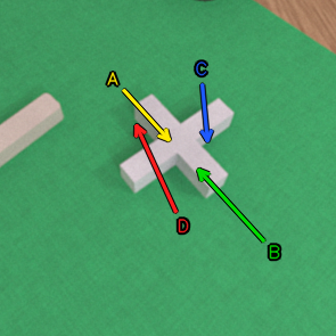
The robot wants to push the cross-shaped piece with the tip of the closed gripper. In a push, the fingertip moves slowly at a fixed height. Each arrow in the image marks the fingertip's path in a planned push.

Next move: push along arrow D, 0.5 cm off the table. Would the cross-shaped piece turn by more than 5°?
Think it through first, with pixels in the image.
The push goes from (175, 211) to (136, 125).
In the image, it goes mostly up.
The center of mass is at (178, 144).
The push's line passes left of the center of mass.
Pushing up, left of the center of mass, turns it clockwise.
Answer: Yes
